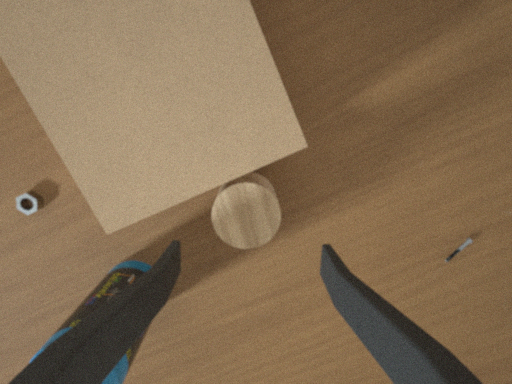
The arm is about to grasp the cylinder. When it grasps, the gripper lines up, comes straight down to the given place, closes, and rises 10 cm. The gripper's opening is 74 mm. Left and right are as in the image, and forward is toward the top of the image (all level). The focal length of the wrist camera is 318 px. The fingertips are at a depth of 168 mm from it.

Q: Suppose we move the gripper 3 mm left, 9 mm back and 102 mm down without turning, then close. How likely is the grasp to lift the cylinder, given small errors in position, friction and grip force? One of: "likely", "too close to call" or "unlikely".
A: too close to call

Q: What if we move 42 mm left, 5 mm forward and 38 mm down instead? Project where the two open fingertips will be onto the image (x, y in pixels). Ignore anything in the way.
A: [127, 222] and [243, 225]

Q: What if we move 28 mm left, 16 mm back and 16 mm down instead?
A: [139, 270] and [265, 273]

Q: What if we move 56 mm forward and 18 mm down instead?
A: [182, 146] and [318, 150]

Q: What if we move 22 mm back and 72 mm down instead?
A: [202, 242] and [299, 244]
